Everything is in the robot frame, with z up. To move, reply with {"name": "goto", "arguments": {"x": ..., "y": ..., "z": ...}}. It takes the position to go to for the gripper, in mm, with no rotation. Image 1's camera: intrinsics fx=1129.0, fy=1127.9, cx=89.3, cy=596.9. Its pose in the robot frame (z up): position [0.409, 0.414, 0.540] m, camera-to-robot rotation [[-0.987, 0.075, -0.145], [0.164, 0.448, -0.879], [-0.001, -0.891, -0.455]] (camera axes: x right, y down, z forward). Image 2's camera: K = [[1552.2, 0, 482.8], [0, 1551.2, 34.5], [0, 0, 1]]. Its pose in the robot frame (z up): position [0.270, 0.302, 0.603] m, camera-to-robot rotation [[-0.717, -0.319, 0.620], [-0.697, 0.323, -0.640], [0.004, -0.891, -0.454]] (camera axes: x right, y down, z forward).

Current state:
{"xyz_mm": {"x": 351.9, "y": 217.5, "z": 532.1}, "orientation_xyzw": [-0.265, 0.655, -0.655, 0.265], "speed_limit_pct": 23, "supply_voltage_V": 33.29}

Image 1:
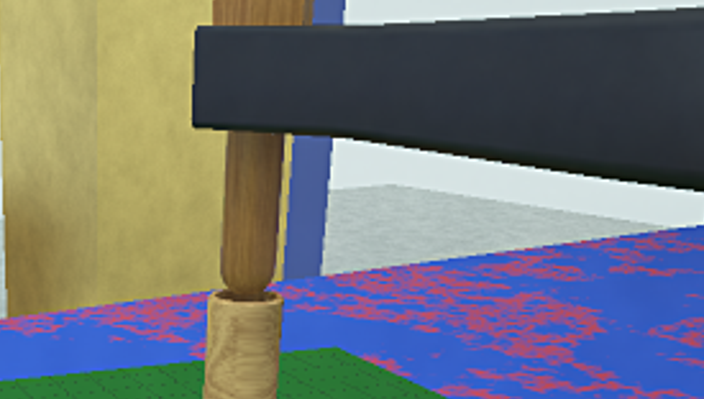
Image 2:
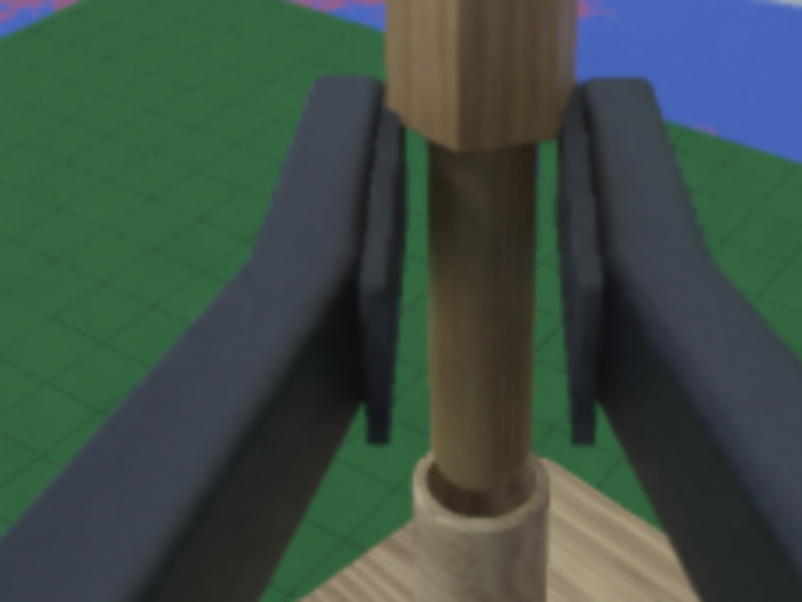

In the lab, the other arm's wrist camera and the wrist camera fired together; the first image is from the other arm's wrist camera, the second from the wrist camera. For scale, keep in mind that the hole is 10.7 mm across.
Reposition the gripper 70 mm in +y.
{"name": "goto", "arguments": {"x": 351.9, "y": 287.5, "z": 532.1}}
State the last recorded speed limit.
23%
